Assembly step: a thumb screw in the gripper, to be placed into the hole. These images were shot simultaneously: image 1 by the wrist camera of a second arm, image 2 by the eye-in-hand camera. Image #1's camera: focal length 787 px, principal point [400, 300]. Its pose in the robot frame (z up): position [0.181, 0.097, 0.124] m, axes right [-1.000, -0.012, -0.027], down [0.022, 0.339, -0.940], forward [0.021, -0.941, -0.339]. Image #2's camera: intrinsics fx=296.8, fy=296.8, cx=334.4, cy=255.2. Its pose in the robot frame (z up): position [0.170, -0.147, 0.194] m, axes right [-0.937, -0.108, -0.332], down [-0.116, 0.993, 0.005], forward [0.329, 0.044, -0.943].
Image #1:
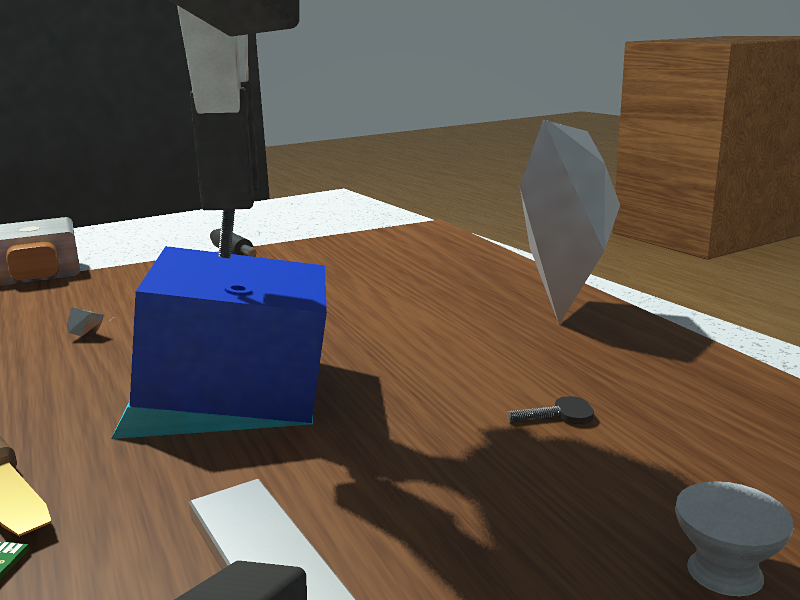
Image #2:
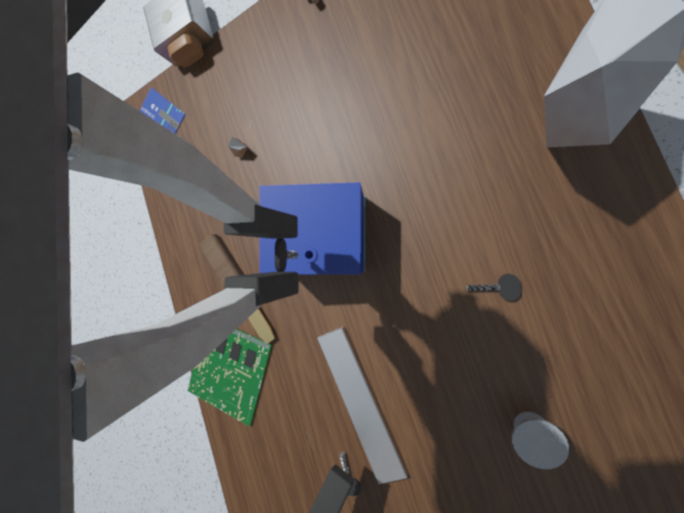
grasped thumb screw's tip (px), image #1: [224, 256]
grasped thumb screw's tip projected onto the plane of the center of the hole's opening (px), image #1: [221, 286]
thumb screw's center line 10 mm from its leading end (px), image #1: [227, 226]
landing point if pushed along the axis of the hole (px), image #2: [300, 254]
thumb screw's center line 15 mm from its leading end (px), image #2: [286, 255]
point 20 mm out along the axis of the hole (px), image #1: [244, 227]
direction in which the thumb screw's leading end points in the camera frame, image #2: [0.15, -0.01, 0.99]
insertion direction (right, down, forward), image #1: [-0.16, 0.94, 0.32]
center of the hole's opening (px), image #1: [238, 288]
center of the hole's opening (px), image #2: [309, 254]
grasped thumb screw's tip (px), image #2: [295, 254]
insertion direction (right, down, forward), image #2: [0.15, -0.01, 0.99]

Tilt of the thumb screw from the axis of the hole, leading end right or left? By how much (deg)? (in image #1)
0.0 deg
